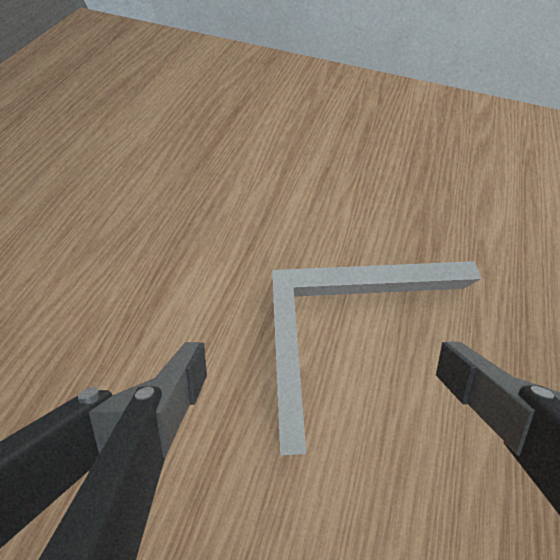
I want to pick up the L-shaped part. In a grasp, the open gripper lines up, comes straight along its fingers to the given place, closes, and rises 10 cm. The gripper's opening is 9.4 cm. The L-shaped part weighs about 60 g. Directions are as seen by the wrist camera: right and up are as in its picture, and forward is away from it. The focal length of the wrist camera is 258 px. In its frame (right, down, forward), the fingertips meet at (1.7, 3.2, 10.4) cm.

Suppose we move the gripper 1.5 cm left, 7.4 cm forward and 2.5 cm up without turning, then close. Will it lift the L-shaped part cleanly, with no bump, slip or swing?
Yes.

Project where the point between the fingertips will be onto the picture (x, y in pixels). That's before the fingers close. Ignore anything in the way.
(282, 289)

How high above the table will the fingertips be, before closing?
2.0 cm
